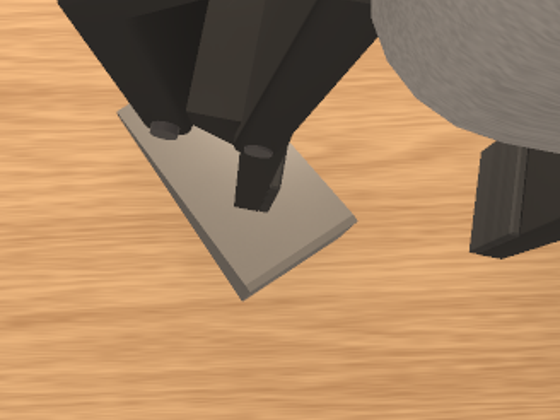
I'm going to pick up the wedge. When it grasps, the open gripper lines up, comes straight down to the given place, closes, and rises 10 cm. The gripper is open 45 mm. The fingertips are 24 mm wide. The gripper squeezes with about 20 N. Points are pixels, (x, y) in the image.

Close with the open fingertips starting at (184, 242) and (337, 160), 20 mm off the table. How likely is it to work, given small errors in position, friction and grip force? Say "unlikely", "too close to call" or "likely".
too close to call
